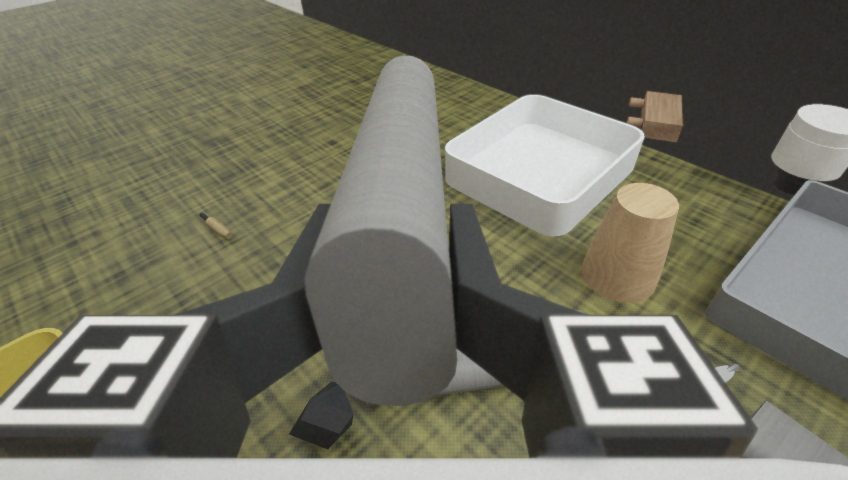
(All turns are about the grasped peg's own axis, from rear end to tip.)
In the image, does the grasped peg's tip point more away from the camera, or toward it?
Away
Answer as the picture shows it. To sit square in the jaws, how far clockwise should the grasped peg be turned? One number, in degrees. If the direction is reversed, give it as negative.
5.4
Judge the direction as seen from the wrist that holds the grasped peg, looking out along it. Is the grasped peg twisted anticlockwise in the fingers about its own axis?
Yes
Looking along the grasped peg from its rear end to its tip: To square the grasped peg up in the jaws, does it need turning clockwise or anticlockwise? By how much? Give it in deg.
5.4 degrees clockwise
